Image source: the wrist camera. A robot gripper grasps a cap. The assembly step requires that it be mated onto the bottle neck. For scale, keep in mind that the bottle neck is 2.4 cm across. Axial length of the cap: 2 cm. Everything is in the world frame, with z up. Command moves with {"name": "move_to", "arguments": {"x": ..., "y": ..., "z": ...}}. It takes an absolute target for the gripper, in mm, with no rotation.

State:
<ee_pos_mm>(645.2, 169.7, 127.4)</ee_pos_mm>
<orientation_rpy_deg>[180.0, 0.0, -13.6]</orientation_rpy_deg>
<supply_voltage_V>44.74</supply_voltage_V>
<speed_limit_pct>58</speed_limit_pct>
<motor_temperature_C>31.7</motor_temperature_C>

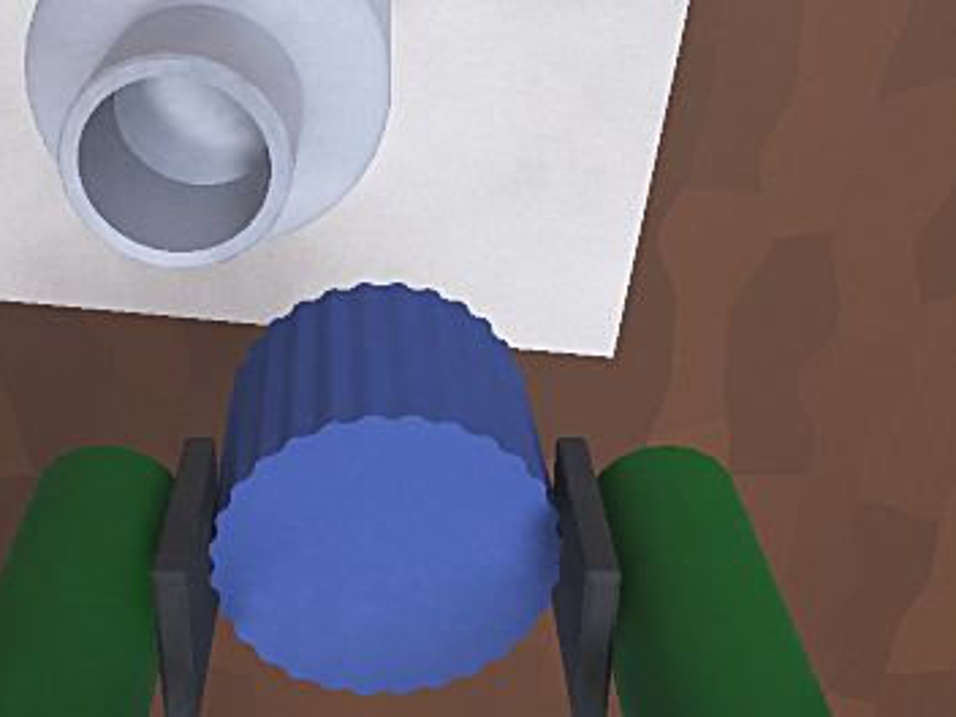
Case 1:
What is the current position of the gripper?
(645.2, 169.7, 127.4)
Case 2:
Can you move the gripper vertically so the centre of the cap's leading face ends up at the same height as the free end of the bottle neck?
{"name": "move_to", "arguments": {"x": 645.2, "y": 169.7, "z": 111.5}}
